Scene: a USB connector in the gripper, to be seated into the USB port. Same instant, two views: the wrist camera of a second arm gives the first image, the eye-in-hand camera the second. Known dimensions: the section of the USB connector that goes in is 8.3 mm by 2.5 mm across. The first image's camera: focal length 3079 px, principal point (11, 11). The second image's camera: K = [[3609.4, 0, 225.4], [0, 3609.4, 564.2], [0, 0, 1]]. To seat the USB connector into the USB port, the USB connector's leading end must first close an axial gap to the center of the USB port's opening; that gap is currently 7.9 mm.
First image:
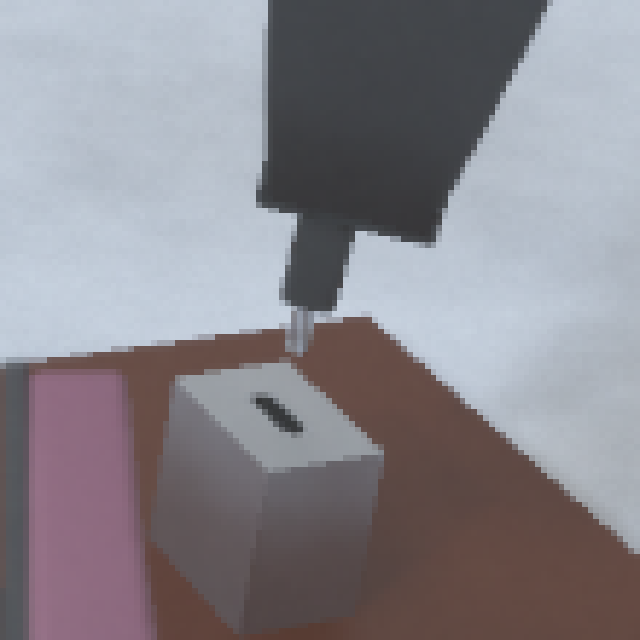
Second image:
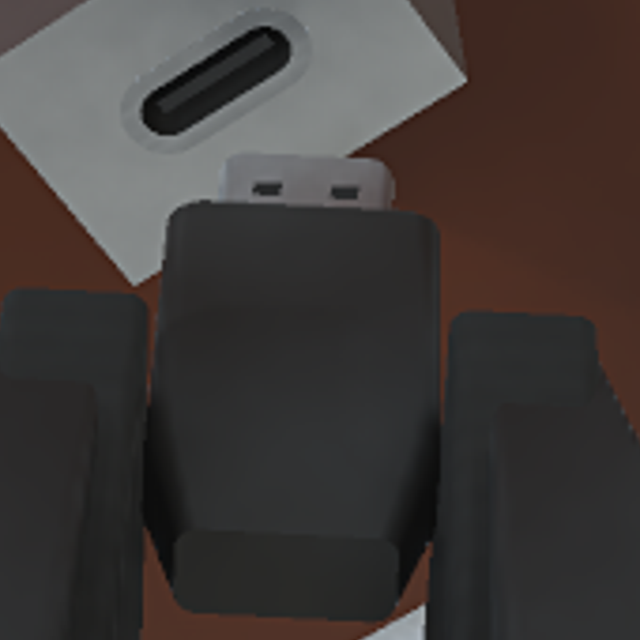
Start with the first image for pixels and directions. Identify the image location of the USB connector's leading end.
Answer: (299, 335)
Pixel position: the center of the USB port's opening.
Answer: (277, 414)
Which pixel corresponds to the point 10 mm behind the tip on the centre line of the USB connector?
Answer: (317, 258)
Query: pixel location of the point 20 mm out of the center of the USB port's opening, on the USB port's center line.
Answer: (306, 252)
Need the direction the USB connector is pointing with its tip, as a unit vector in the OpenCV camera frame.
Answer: [-0.16, 0.88, 0.45]
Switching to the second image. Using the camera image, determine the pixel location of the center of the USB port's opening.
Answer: (215, 81)
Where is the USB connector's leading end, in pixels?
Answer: (306, 174)
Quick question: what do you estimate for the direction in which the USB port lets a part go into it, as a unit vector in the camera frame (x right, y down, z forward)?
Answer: [-0.03, -0.59, 0.81]
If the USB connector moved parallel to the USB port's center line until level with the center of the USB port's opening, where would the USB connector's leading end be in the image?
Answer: (299, 95)
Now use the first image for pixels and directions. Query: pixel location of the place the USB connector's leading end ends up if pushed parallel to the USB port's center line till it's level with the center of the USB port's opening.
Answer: (288, 397)
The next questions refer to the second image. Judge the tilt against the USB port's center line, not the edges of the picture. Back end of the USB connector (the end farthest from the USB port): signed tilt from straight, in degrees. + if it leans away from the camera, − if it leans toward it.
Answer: 3°
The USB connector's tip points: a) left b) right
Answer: b
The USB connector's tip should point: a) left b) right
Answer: a
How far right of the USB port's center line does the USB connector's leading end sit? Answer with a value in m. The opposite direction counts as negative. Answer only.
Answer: +0.0041
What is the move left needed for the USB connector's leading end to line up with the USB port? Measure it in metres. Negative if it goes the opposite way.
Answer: +0.0041
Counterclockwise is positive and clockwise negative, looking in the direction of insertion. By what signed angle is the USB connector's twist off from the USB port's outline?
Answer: -36°
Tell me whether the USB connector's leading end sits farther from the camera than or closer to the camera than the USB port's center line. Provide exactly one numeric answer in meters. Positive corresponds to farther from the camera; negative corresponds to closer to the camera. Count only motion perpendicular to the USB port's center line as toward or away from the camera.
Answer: +0.0011
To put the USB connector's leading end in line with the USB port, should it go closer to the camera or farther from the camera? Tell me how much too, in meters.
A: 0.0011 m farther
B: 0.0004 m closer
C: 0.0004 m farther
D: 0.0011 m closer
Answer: D
